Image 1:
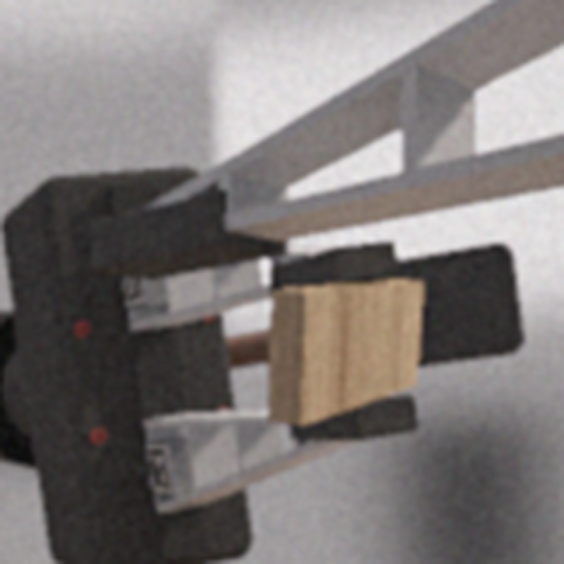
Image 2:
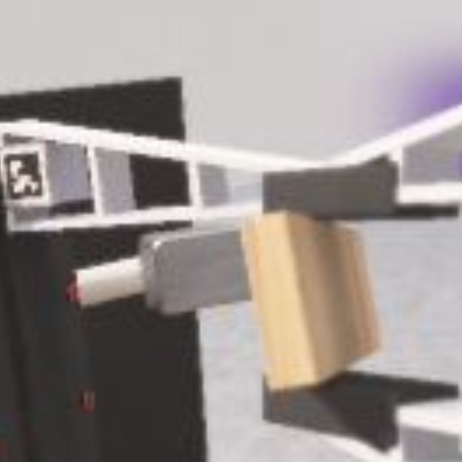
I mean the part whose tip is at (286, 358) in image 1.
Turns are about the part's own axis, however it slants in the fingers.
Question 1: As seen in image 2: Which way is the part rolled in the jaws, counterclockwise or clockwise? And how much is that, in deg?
Counterclockwise, 11 degrees

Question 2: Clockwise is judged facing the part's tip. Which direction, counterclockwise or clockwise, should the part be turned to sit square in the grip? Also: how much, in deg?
Counterclockwise, 11 degrees

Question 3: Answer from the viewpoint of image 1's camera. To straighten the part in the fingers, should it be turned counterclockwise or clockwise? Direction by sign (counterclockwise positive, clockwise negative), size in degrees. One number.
+11

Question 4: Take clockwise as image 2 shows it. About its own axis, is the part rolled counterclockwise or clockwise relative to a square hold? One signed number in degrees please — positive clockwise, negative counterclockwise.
-11
